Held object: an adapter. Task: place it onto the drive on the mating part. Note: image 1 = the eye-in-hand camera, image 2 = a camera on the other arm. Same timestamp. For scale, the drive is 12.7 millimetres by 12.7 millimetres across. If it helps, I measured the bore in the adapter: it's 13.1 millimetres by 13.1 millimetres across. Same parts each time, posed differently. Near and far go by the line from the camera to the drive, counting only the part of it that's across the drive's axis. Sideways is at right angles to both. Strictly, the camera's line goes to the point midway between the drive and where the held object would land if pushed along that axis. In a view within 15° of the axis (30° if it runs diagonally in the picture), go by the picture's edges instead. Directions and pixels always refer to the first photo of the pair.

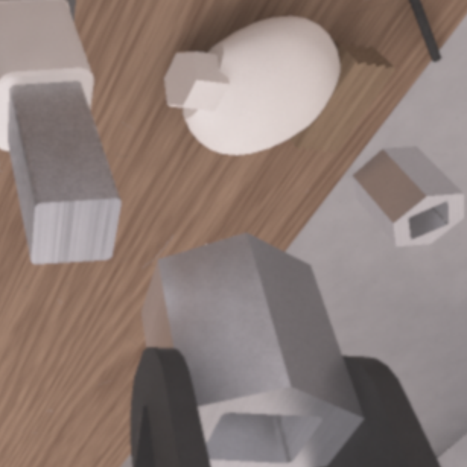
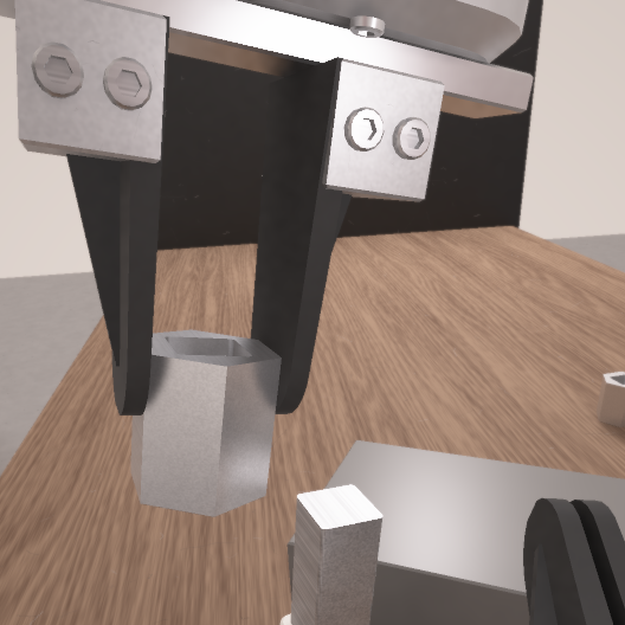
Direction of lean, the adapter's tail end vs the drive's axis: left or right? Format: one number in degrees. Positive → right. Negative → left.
-7

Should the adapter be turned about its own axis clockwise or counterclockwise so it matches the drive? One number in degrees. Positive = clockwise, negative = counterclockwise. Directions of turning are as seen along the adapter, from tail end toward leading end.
-2

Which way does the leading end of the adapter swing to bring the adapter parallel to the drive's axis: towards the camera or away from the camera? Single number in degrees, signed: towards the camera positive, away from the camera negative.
-1

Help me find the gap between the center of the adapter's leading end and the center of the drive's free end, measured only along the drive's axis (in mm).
2.3 mm

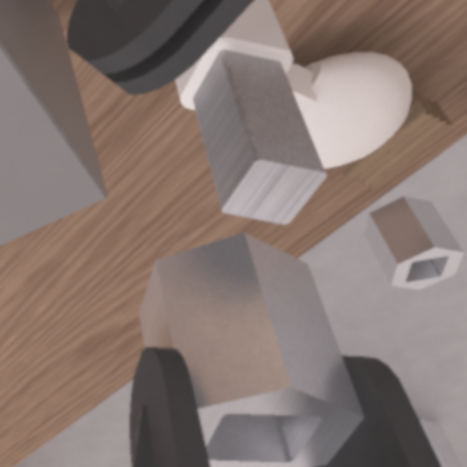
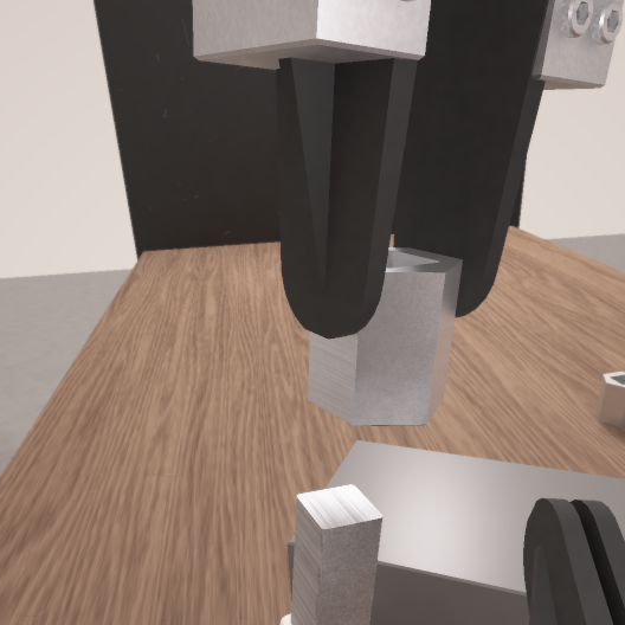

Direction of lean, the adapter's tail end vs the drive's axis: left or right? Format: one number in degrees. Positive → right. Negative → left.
1

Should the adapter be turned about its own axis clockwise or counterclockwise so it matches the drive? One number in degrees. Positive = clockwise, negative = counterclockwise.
12

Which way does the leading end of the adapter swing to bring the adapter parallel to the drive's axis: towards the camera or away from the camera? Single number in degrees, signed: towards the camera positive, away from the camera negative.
-1

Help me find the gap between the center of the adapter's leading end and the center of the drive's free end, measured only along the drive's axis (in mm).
17.8 mm

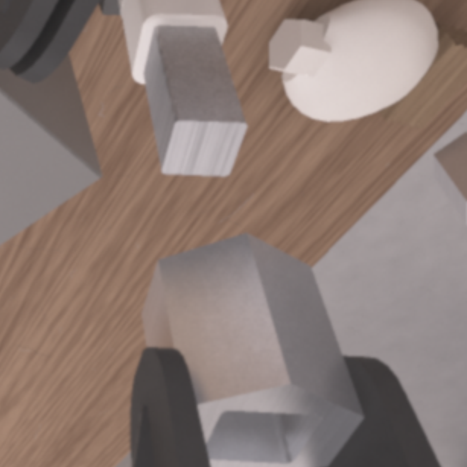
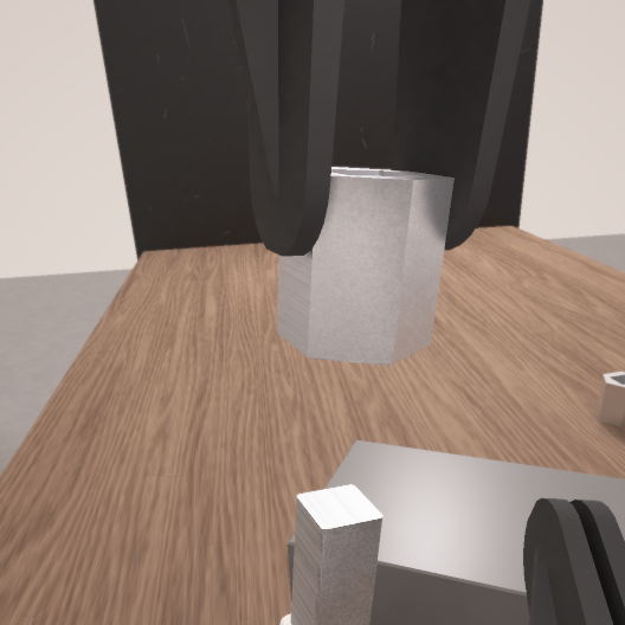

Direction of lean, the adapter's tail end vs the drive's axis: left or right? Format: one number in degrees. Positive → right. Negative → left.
1

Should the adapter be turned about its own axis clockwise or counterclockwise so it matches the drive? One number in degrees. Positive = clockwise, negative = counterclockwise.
0

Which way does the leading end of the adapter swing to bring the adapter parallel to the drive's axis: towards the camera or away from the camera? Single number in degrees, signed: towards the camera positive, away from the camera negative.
0

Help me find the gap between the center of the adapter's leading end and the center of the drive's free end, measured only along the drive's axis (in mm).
31.7 mm
